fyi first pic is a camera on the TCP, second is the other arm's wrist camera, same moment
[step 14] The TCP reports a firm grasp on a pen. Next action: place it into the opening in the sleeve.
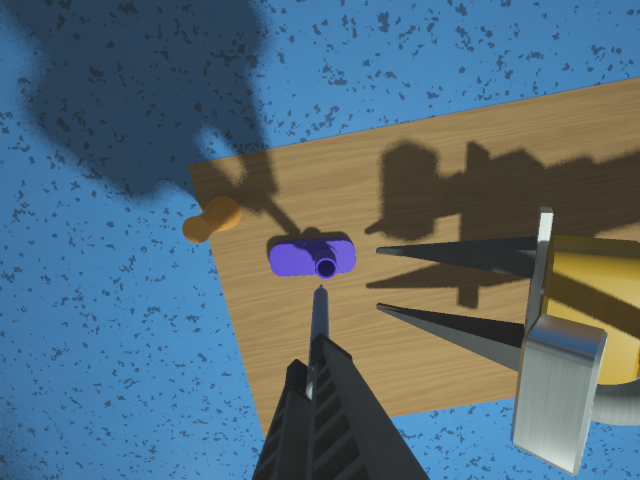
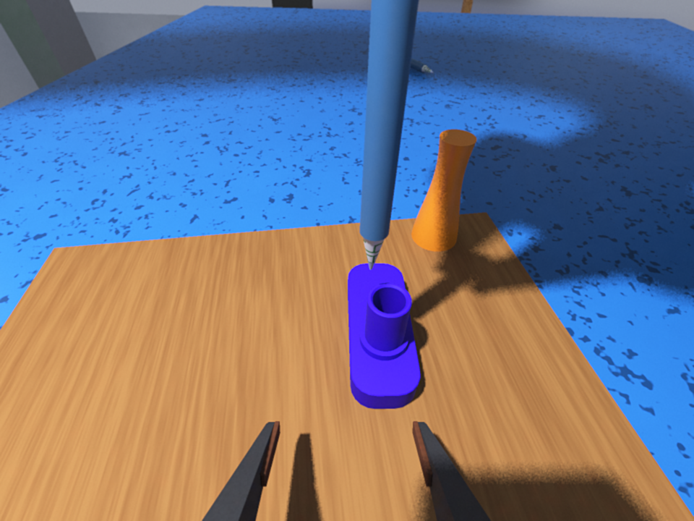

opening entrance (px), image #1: [326, 268]
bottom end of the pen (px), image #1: [321, 284]
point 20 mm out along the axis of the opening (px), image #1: [326, 278]
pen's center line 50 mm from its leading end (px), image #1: [320, 318]
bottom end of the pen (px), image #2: [370, 268]
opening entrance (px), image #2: [389, 298]
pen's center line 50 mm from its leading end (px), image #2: [383, 131]
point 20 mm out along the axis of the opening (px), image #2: [395, 260]
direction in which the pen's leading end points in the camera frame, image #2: [-0.01, 0.72, 0.70]
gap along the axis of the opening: 11.7 mm
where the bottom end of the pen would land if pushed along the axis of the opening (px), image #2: [369, 290]
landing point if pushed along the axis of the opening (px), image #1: [321, 278]
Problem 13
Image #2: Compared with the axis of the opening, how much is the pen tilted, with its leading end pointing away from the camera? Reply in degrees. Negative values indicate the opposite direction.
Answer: -1
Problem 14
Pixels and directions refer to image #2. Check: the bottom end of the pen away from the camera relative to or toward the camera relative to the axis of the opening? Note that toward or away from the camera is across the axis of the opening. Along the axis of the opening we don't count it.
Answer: away
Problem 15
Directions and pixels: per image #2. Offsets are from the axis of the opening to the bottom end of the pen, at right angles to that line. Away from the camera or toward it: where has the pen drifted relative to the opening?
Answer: Away from it
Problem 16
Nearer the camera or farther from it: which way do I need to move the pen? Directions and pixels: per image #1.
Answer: Nearer the camera.
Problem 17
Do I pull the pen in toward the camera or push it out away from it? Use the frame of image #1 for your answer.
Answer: Pull it in toward the camera, 7.4 mm.
